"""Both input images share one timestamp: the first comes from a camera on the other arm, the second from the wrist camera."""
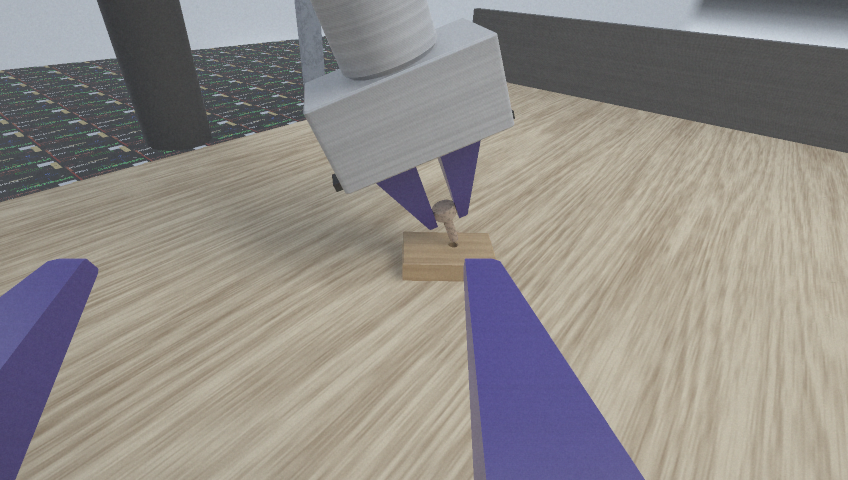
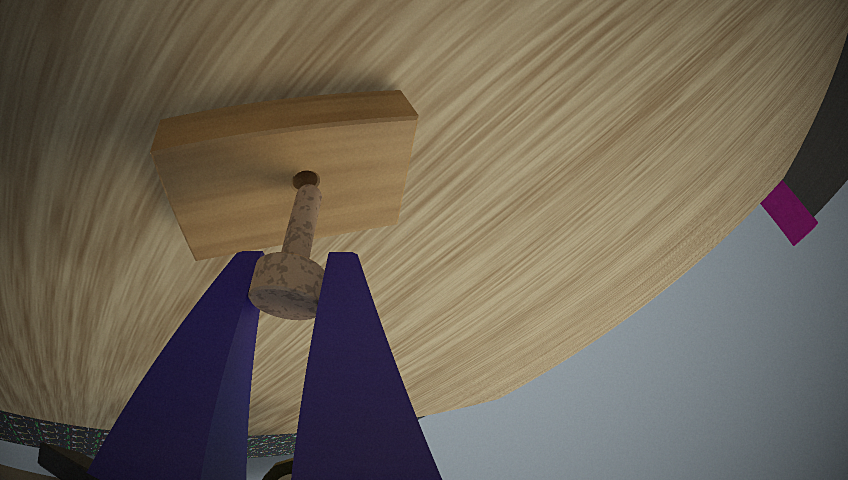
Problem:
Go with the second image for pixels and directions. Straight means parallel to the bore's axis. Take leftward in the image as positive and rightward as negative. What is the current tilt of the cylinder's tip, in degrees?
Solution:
-21°
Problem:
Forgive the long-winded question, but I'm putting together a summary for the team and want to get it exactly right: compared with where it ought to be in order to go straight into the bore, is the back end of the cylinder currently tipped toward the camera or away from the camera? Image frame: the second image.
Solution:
Away
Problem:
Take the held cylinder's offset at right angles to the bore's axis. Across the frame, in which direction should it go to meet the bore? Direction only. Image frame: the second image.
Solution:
left
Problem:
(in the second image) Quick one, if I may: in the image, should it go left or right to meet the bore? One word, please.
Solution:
left
